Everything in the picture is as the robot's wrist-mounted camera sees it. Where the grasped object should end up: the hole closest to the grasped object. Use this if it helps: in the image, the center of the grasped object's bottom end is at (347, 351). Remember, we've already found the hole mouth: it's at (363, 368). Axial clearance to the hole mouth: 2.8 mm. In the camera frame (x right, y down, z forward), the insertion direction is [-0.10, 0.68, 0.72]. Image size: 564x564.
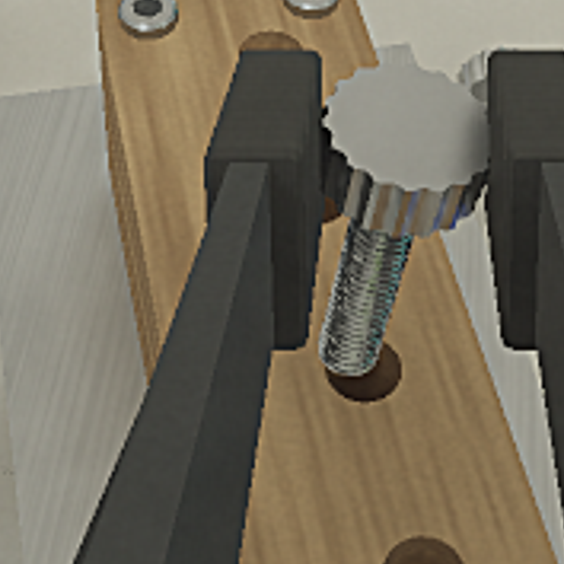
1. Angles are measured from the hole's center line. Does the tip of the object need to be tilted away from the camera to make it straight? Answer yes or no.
yes
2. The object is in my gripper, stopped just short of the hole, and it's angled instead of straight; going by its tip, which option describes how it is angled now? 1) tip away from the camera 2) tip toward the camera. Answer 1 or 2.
2
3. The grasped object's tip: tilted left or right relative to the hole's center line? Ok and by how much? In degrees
5 degrees left
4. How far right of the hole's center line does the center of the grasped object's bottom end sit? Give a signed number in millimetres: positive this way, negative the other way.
-1.8
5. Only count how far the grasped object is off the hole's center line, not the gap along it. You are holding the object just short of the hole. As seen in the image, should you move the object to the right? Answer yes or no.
Yes
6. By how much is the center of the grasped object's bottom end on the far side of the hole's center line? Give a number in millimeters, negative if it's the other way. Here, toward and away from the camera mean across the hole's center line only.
-0.2
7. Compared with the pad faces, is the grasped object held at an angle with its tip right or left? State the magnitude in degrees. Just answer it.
11 degrees left
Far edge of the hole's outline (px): (367, 335)
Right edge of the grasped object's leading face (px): (376, 357)
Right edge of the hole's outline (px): (401, 373)
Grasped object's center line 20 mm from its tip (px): (385, 217)
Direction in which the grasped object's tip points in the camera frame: [-0.19, 0.71, 0.68]
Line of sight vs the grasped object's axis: 36 degrees
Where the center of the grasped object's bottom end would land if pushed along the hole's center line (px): (345, 367)
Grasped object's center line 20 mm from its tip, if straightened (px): (362, 224)
